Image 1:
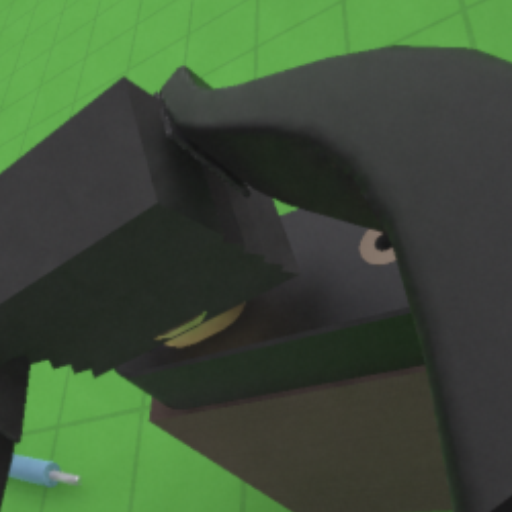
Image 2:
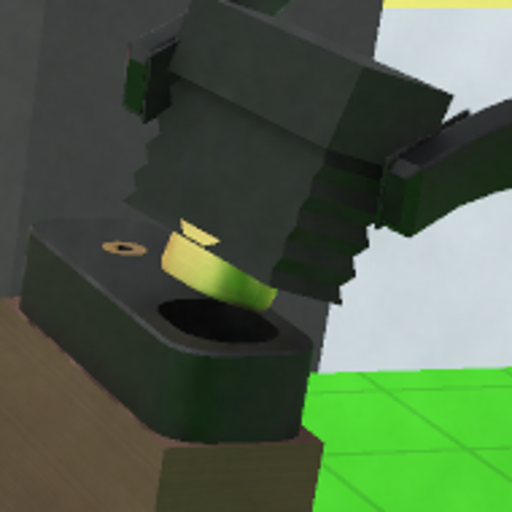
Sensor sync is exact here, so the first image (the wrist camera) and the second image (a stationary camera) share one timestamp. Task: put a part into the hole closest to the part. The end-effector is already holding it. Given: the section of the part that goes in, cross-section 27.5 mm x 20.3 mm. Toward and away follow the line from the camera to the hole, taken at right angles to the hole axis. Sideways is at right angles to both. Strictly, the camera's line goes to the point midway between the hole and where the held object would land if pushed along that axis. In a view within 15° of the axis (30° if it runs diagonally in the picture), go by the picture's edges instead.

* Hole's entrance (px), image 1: [174, 305]
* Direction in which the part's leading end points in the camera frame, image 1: [0.68, 0.30, 0.67]
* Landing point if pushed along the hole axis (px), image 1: [208, 305]
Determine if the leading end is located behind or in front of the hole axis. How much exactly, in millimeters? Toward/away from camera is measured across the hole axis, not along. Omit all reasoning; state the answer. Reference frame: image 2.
10 mm behind
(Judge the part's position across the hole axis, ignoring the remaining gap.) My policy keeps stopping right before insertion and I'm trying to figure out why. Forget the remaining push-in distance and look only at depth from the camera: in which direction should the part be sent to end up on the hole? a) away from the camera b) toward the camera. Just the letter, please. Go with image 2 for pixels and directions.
b
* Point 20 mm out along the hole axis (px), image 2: [232, 229]
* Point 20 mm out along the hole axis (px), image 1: [120, 262]
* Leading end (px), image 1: [198, 296]
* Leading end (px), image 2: [212, 288]
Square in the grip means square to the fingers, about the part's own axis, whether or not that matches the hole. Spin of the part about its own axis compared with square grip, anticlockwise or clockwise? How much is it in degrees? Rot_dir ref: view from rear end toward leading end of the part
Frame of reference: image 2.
19.4° clockwise
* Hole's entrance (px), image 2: [217, 320]
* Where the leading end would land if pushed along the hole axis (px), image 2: [210, 305]
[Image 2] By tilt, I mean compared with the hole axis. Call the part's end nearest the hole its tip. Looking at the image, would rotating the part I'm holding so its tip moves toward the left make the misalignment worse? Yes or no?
Yes
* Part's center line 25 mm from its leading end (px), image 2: [260, 178]
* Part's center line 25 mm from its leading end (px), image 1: [126, 268]
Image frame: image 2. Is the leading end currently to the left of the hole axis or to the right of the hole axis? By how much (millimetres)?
2 mm left
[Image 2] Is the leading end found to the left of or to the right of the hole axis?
Left
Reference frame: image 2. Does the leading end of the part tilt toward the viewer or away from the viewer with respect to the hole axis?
Toward
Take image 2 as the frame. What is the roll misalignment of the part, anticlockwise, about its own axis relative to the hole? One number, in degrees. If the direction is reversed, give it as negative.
+11.1
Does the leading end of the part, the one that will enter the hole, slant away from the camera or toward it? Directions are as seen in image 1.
away
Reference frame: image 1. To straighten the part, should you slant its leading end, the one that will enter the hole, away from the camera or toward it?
toward
